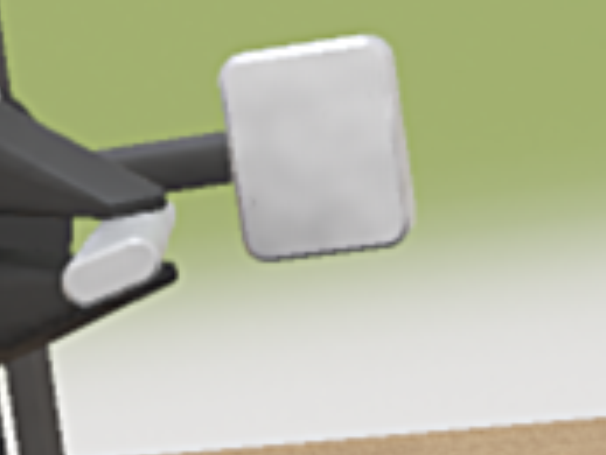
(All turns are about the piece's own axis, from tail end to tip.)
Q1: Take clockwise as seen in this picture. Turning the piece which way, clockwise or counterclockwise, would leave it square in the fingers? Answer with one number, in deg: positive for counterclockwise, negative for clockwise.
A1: -14

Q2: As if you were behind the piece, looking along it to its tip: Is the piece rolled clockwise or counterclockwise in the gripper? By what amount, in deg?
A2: clockwise, 14°

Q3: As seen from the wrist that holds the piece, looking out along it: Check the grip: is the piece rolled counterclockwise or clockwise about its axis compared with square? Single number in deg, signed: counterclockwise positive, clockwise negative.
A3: -14
